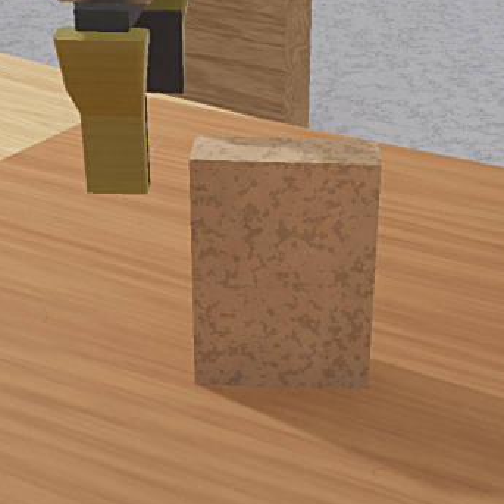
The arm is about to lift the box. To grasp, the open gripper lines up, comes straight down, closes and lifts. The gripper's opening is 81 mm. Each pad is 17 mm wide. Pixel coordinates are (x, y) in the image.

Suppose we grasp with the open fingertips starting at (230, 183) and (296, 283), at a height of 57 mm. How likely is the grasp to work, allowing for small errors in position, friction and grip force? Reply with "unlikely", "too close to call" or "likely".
likely
